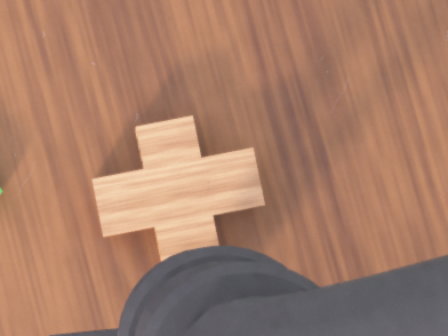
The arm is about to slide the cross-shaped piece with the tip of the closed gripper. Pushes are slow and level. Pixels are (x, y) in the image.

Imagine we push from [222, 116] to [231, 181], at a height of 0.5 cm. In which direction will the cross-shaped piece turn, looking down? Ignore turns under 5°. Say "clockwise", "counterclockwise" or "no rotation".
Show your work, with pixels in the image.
In the image, it goes mostly down.
The center of mass is at [177, 192].
The push's line passes right of the center of mass.
Pushing down, right of the center of mass, turns it clockwise.
Answer: clockwise
